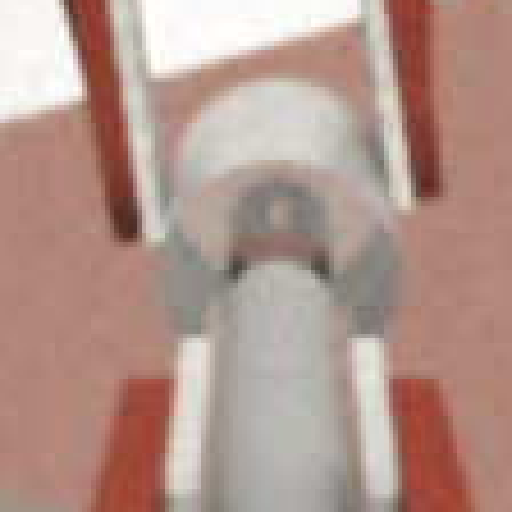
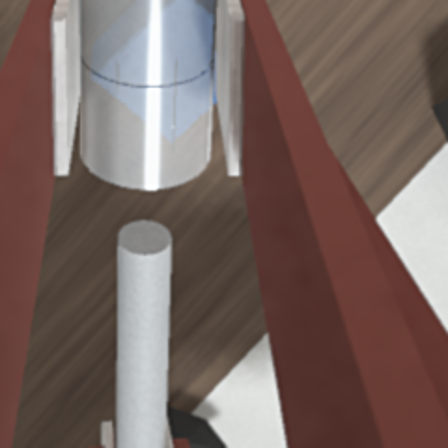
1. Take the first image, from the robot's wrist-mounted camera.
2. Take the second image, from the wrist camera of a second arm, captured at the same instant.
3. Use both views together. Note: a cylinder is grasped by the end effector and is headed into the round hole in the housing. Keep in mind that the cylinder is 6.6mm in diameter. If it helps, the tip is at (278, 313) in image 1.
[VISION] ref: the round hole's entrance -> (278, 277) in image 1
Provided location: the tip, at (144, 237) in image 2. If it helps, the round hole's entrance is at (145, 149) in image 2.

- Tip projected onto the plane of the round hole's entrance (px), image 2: (146, 155)
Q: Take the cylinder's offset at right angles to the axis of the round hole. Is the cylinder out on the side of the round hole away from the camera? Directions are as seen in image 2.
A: No
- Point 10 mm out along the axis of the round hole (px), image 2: (143, 218)
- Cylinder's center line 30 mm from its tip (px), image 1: (280, 489)
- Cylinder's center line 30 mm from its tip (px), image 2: (141, 422)
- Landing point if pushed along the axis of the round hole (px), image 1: (278, 259)
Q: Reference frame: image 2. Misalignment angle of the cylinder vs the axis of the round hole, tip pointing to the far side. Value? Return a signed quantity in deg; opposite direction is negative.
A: 0
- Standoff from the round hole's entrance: 12.0 mm
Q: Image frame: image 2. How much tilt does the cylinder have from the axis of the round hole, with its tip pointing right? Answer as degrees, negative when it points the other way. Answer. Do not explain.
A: 0
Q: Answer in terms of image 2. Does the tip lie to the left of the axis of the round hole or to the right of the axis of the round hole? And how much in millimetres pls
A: Right, 0.2 mm
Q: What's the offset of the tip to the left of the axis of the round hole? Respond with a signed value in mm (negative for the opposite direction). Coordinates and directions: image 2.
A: -0.2
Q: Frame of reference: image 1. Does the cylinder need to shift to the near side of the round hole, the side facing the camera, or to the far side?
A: far
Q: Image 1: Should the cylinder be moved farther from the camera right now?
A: Yes
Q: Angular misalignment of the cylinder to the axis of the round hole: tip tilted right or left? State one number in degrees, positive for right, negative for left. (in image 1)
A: 0
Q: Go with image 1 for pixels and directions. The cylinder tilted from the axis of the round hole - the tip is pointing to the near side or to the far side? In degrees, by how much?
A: 0 degrees
